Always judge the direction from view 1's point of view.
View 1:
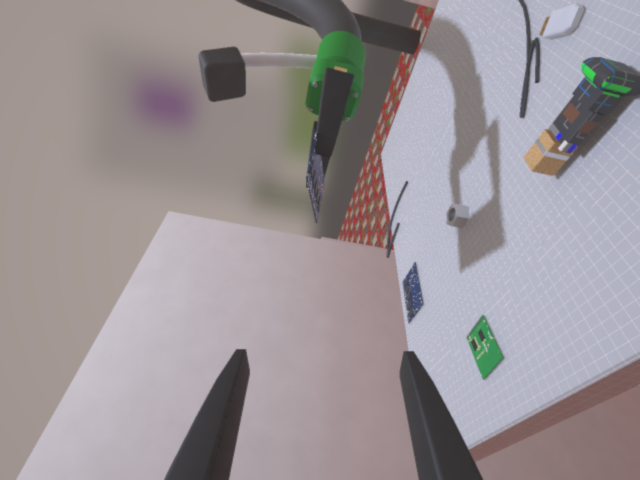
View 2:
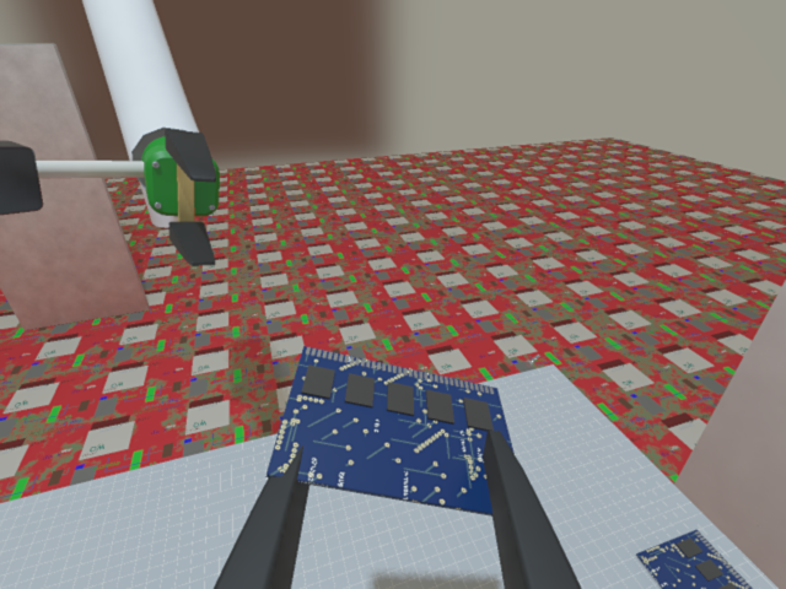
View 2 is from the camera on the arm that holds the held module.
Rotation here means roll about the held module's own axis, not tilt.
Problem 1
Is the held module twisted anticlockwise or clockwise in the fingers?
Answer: anticlockwise

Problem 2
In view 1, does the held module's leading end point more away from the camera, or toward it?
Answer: toward
